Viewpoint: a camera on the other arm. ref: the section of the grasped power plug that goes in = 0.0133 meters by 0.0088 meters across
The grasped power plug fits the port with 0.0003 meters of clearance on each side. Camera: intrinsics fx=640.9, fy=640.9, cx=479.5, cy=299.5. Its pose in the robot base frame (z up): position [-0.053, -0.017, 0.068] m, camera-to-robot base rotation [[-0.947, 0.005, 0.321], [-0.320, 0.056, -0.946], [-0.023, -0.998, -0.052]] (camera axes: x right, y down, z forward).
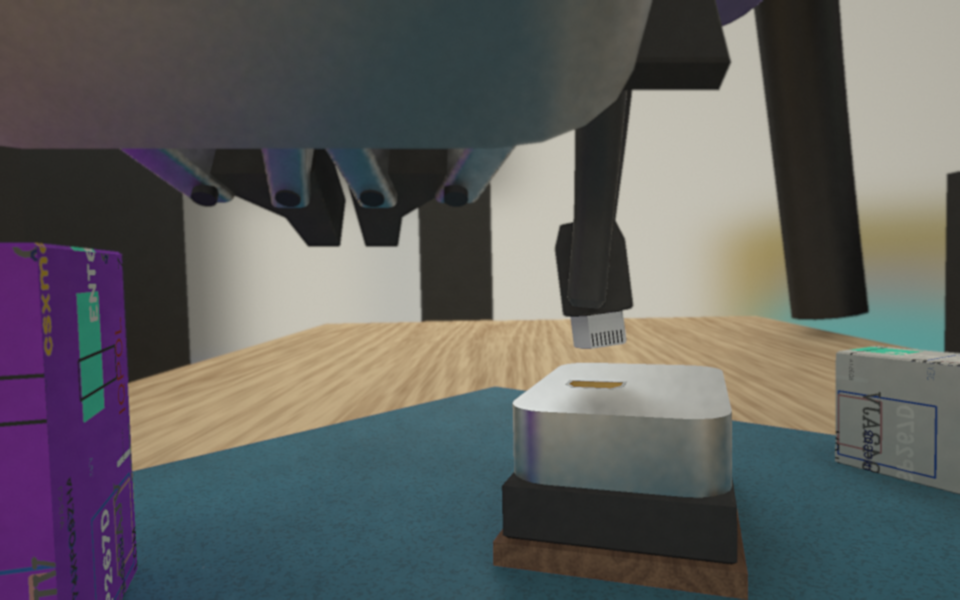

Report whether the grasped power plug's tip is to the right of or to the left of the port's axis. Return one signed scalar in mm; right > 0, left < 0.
2.1

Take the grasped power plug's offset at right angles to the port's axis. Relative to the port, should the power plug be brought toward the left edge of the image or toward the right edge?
It should be brought toward the left edge.

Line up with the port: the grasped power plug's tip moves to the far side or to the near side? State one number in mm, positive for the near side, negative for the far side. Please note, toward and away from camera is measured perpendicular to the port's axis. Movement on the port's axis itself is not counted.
1.6

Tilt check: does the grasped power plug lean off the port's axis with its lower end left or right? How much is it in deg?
Right, 6 degrees

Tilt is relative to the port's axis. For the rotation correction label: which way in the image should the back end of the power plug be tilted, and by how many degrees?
Right, 6°

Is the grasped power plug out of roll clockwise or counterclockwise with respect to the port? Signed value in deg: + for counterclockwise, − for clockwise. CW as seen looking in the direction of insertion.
28

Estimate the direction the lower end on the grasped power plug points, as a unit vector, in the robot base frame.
[-0.11, 0.00, -0.99]

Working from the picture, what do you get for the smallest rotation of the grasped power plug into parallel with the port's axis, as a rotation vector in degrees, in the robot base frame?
[0, -6, 0]
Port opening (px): [595, 384]
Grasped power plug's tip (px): [602, 345]
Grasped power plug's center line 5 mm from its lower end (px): [600, 326]
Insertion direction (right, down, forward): [0.02, 1.00, 0.05]
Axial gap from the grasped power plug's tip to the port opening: 10.4 mm
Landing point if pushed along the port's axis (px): [602, 383]
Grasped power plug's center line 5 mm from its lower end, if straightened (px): [602, 326]
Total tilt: 6 degrees
